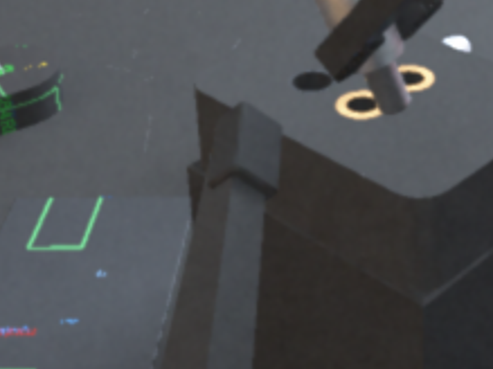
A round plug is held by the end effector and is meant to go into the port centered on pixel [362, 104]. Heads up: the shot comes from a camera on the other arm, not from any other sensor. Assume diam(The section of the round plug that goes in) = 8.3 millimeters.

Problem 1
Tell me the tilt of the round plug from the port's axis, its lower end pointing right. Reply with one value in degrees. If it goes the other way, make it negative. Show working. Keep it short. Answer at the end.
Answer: Lower end at [396, 108]
20 mm back along its center line: [365, 36]
If it were straight, that would be at [396, 34]
The difference has a component of 30.6 px left
At about 4.27 px/mm, that's 30.6 / 4.27 = 7.2 mm
Its back end leans asin(7.2 / 20) = 21° that way, so its lower end points right
Final answer: 21
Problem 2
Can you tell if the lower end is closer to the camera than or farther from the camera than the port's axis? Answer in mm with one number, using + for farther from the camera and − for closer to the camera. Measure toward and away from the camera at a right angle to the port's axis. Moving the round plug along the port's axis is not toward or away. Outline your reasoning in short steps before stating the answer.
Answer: Lower end at [396, 108], port at [362, 104]
Gap along the axis ≈ 13.8 mm
Pushed straight in, it lands at [397, 157]
Its miss has a component of 53.0 px closer to the camera
Scale that way ≈ 2.09 px/mm
Offset = 53.0 / 2.09 = 25.4 mm
Final answer: -25.4
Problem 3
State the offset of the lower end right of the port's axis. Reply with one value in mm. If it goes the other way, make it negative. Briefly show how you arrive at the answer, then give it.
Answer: Lower end at [396, 108], port at [362, 104]
Gap along the axis ≈ 13.8 mm
Pushed straight in, it lands at [397, 157]
Its miss has a component of 34.0 px right
Scale that way ≈ 3.91 px/mm
Offset = 34.0 / 3.91 = 8.7 mm
Final answer: 8.7
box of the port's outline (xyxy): [345, 96, 379, 113]
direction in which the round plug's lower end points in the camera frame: [0.37, 0.89, 0.28]
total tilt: 22°
